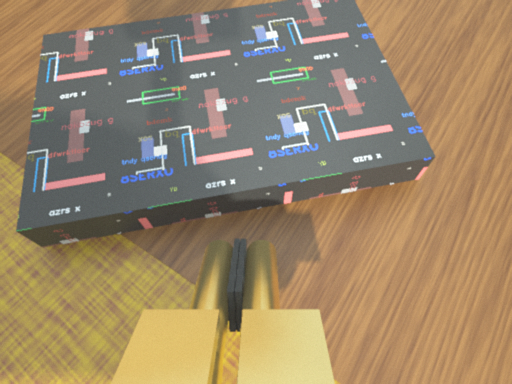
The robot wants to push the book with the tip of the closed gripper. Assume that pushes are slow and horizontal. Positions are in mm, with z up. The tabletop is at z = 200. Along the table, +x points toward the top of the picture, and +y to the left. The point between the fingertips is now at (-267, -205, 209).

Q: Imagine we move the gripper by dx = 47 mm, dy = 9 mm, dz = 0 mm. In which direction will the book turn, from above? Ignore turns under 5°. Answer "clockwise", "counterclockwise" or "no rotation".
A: no rotation

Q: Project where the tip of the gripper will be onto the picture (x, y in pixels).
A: (225, 163)

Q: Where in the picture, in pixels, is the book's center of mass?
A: (217, 101)
